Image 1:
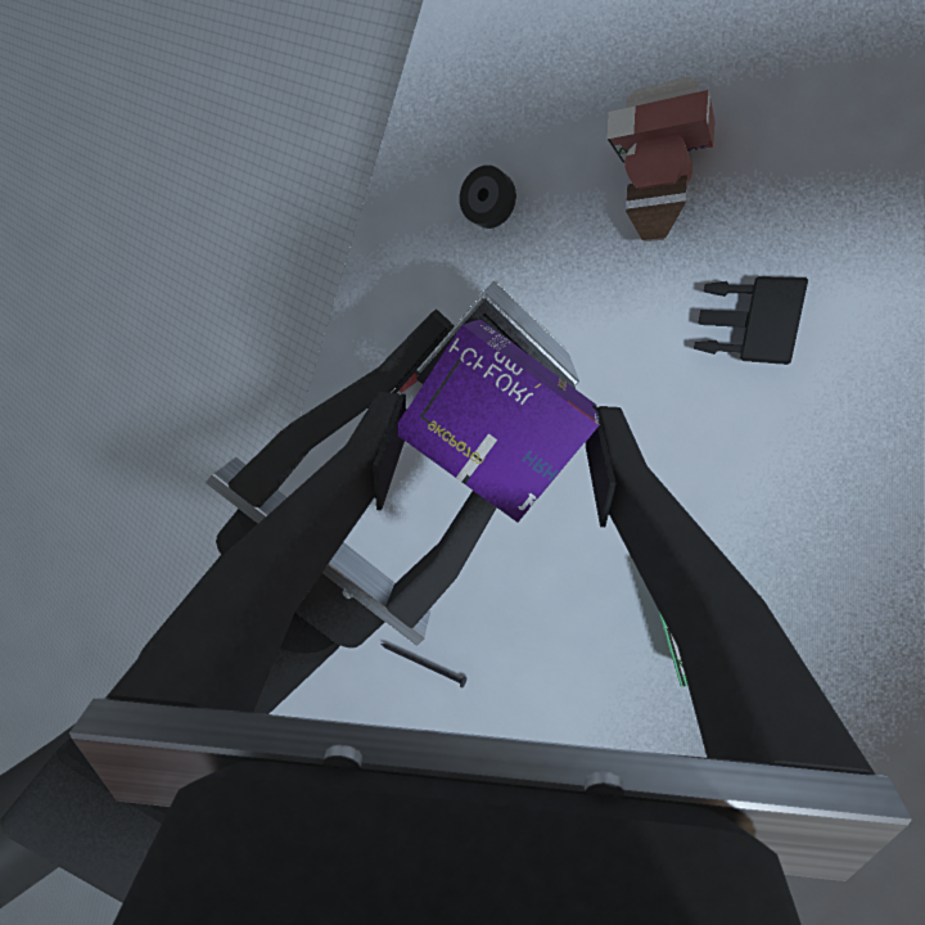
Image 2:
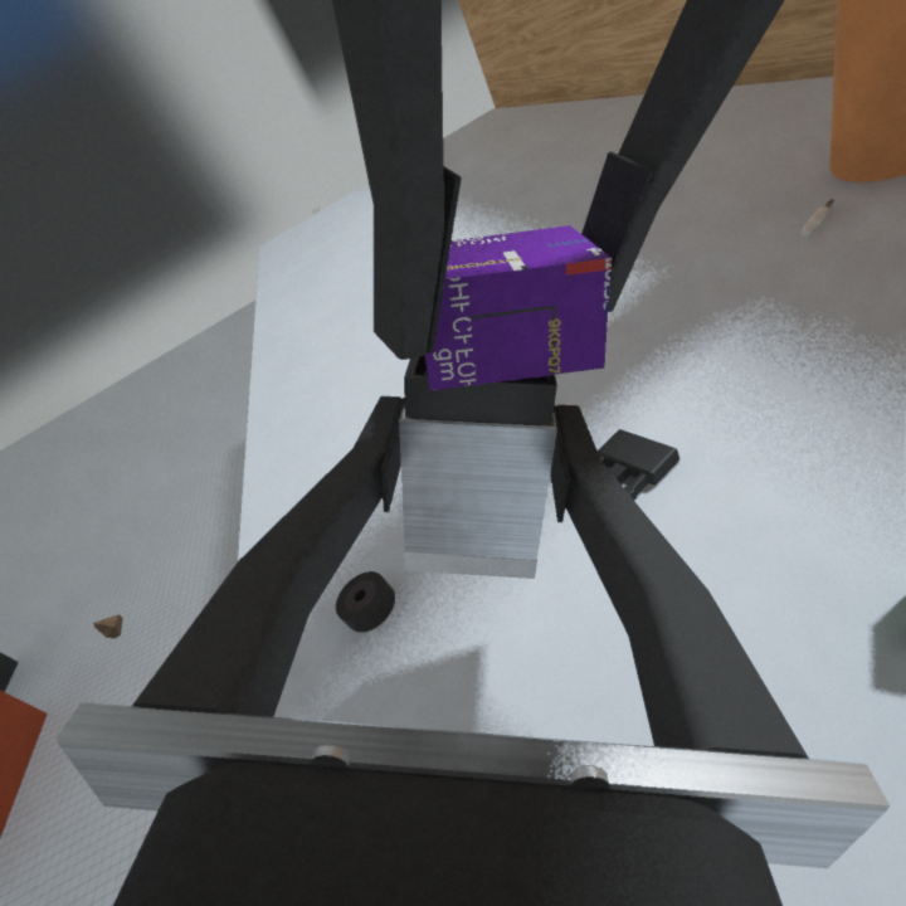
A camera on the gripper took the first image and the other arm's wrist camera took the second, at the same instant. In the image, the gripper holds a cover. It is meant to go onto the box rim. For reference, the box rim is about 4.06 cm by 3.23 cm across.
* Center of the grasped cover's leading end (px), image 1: (504,407)
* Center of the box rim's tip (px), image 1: (495,384)
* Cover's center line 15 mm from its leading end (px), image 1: (497,418)
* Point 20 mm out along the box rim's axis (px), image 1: (491,402)
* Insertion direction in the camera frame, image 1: [0.11, -0.38, 0.92]
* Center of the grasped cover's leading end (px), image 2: (506,351)
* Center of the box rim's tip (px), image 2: (481,356)
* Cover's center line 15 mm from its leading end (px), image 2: (503,298)
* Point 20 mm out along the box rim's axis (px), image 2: (485,287)
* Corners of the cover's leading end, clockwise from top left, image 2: (425,337), (568,318), (604,368), (430,391)
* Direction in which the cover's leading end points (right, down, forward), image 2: [0.10, 0.82, 0.56]
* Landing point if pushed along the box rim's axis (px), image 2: (505,361)
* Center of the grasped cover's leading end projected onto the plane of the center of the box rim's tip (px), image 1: (504,405)
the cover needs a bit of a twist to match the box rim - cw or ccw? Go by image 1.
cw
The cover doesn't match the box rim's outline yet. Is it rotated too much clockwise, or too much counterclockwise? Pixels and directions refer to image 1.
It's rotated too much counterclockwise.
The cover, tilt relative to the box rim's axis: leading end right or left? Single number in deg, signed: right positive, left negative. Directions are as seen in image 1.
+6
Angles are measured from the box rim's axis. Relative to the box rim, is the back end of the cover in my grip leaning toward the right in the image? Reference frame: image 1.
No
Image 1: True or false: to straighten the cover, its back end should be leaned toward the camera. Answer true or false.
false
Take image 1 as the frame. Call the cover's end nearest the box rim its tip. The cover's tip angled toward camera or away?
away
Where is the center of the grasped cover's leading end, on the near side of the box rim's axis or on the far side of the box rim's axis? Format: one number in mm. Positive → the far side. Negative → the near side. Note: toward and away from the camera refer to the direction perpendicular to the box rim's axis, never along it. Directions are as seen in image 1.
+6.2
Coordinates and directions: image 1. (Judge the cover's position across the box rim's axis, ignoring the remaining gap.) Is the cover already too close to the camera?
No
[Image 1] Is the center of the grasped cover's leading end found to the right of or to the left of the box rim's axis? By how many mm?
Right, 4.1 mm
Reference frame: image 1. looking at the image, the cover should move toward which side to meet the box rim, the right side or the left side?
the left side
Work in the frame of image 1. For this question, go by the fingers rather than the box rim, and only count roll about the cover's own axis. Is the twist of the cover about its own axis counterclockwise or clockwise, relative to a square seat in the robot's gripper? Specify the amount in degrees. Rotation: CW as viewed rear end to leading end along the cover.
Clockwise, 31°
